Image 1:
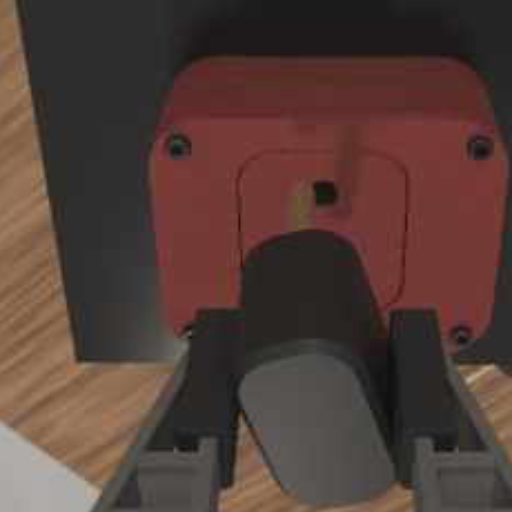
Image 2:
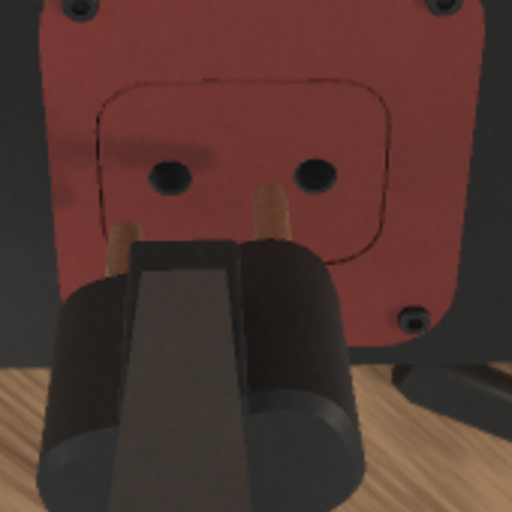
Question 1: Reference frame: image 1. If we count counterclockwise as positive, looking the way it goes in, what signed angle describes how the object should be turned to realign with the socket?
-17°
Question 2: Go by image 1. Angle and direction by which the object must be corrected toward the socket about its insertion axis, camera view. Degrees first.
17° clockwise
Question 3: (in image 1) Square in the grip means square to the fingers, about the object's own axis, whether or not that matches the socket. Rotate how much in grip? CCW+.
-17°
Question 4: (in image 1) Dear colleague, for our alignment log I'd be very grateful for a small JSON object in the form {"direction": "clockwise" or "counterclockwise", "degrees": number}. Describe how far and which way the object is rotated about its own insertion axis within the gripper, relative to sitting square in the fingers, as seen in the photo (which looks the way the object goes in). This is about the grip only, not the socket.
{"direction": "counterclockwise", "degrees": 17}
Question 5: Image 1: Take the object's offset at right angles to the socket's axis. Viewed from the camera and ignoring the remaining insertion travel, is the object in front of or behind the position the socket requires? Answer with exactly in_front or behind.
in_front
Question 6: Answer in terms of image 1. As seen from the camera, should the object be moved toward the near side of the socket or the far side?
far
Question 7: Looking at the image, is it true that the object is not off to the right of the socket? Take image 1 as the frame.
Yes
